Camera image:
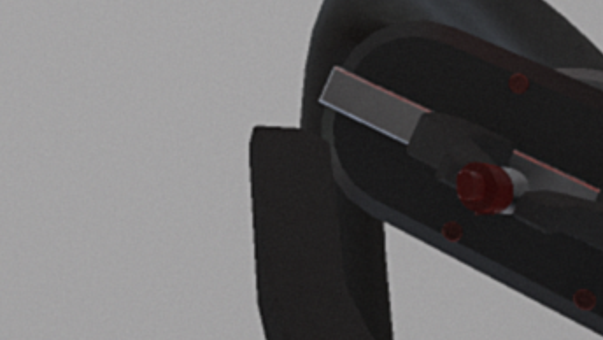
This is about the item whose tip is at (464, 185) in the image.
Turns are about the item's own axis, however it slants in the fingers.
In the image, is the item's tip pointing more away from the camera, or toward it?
Toward
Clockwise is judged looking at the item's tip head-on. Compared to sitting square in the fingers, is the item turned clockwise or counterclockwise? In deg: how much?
26° counterclockwise
